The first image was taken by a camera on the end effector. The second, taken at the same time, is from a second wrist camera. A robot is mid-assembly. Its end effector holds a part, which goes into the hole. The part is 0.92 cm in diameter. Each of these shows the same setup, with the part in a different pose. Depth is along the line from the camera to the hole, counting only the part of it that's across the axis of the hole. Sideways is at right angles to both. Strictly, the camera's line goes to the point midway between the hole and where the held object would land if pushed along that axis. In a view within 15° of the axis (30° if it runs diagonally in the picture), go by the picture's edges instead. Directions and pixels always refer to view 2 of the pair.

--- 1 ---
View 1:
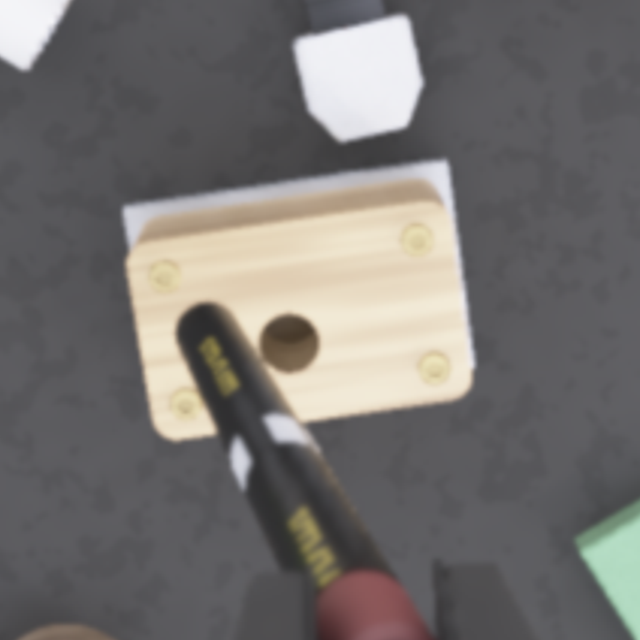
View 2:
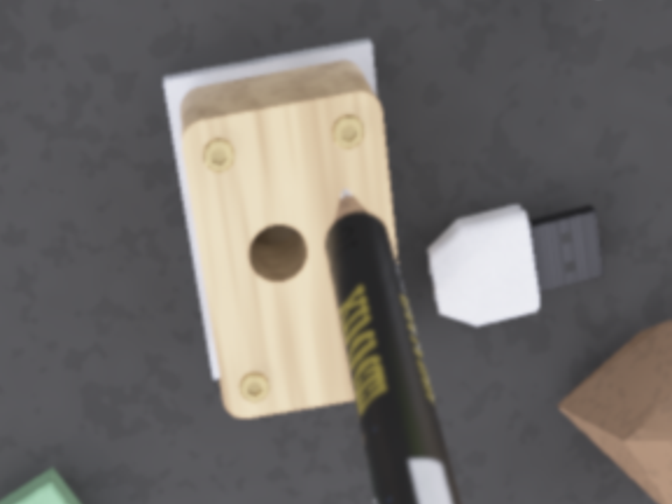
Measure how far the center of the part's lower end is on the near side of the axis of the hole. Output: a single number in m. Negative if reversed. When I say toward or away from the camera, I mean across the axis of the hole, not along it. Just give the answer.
0.0106

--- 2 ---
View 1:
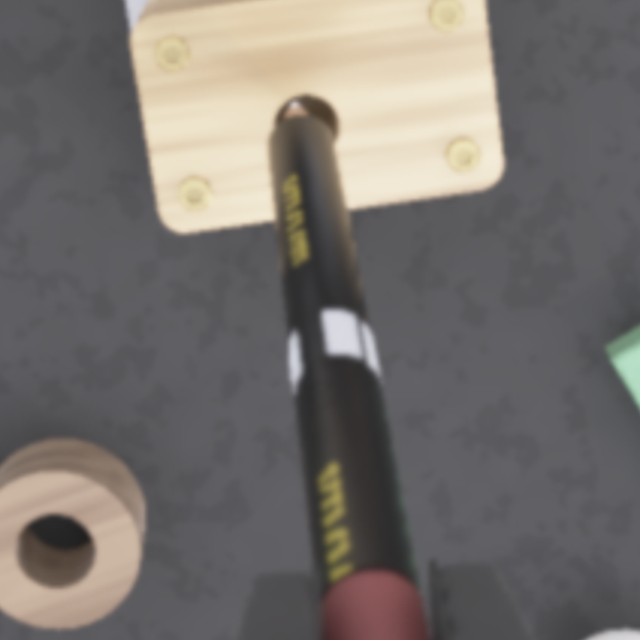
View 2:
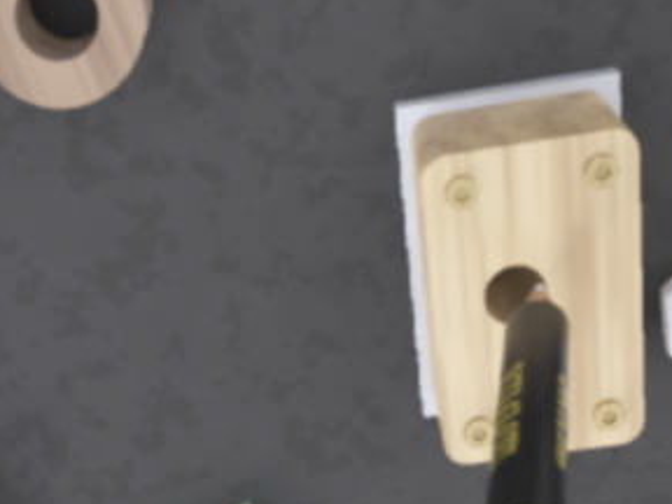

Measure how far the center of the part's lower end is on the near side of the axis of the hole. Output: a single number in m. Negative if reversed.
0.0001

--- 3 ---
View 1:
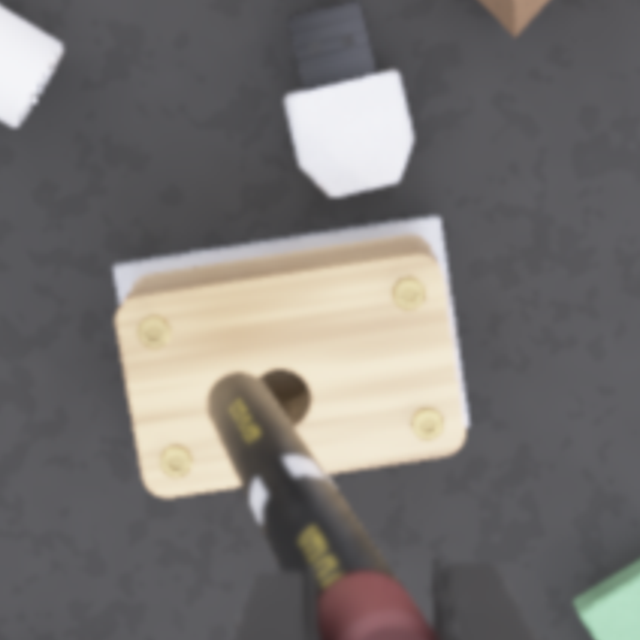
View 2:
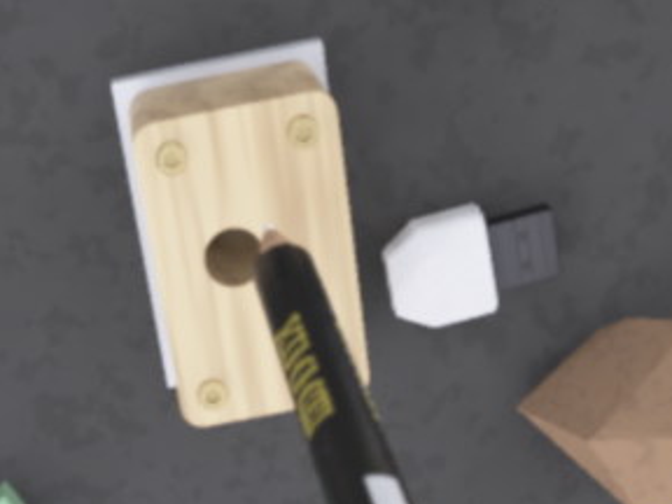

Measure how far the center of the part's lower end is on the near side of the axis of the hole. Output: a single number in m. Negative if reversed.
0.0059

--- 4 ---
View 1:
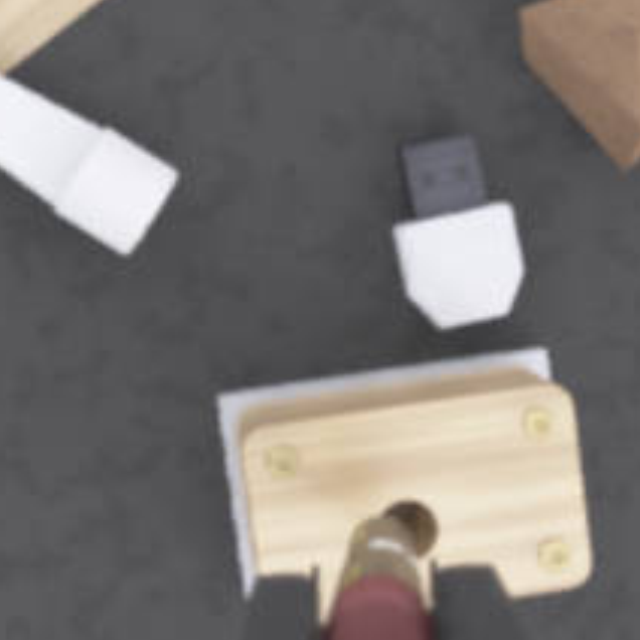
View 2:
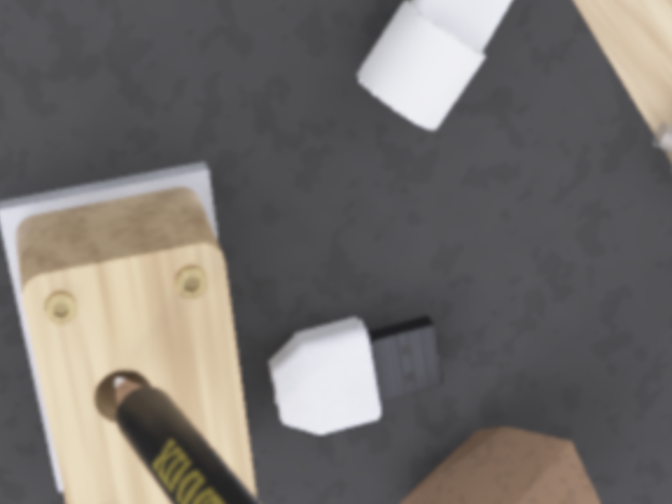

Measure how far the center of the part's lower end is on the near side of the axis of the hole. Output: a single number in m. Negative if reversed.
0.0042
